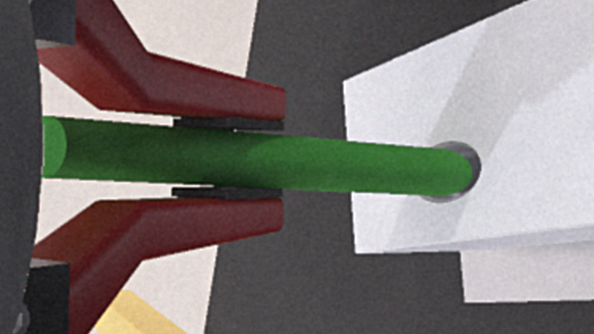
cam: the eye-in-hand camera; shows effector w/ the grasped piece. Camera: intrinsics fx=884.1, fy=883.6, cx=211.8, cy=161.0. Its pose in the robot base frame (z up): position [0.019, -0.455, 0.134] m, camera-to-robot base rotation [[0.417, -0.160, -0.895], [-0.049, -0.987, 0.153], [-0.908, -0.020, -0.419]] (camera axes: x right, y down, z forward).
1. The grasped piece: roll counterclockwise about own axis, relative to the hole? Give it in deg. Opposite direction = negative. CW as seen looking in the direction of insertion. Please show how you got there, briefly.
Across its leading end, its midline runs from (434, 196) to (437, 148)
Matched to the hole, that would run from (437, 196) to (434, 148)
So it's rolled about 10° clockwise
Answer: -10

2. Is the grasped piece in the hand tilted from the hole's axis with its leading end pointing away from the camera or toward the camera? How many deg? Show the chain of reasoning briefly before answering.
Leading end at (436, 172)
50 mm back along its center line: (166, 154)
If it were straight, that would be at (151, 166)
The difference has a component of 13.2 px toward the camera
At about 2.63 px/mm, that's 13.2 / 2.63 = 5.0 mm
Its rear end leans asin(5.0 / 50) = 6° that way, so its leading end points away from the camera
Answer: away, 6 deg

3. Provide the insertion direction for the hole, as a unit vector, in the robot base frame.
[0.00, 0.00, -1.00]

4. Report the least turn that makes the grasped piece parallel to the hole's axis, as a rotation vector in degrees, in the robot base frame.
[1, -6, 0]

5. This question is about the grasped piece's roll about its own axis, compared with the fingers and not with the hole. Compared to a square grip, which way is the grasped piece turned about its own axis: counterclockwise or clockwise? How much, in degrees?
0 deg

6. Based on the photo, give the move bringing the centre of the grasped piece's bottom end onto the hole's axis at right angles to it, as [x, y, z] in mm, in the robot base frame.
[-0.1, 0.0, 0.0]

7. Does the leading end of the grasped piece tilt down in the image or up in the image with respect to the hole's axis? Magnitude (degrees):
down, 2 deg

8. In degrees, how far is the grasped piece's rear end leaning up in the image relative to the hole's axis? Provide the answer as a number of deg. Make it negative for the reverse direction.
2

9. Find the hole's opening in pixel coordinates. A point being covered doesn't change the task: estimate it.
(444, 172)

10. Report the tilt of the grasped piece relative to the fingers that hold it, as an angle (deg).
24 deg

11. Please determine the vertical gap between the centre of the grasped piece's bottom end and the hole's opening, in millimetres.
1.8 mm

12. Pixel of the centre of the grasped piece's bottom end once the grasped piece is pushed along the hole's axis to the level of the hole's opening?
(444, 172)

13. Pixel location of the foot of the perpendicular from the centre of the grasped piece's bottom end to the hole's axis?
(435, 172)

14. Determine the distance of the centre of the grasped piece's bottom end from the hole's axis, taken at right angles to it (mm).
0.1 mm
